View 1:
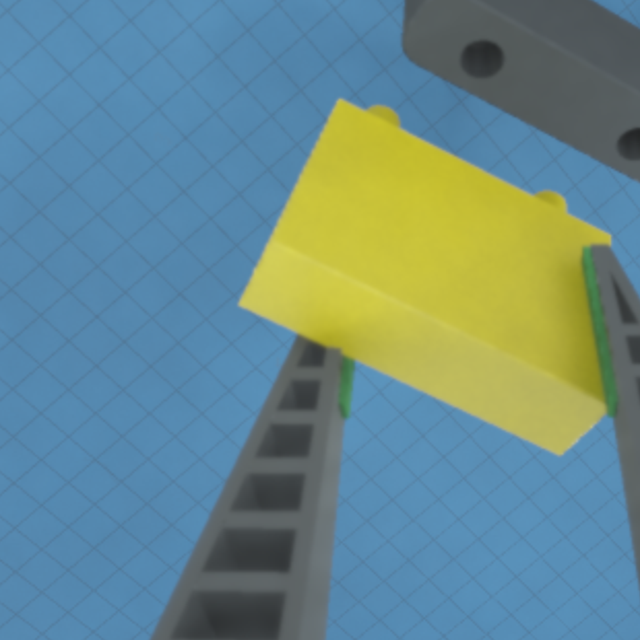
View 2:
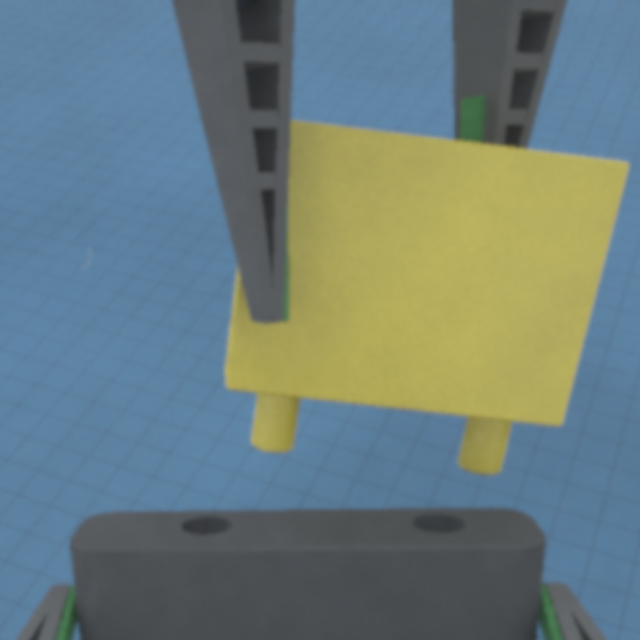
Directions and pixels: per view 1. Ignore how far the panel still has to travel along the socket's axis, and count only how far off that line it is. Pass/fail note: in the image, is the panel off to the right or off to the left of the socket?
Off to the left
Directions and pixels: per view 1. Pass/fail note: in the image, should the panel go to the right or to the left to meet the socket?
To the right
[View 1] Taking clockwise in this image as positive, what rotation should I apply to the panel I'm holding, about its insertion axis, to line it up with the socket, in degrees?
+6°
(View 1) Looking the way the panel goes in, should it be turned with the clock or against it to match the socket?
With it
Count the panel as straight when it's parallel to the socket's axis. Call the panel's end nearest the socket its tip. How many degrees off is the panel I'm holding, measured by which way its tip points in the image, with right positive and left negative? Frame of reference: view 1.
7°
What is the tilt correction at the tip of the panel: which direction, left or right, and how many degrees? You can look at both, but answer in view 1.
Left, 7°
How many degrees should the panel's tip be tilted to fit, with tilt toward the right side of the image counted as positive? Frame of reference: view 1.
-7°
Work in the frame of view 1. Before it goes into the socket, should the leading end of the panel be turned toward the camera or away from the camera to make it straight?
toward
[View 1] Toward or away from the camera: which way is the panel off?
Away from the camera
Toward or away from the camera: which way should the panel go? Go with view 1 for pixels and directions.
Toward the camera
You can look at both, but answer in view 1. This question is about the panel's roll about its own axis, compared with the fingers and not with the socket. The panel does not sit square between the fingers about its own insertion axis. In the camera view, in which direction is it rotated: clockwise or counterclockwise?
Clockwise
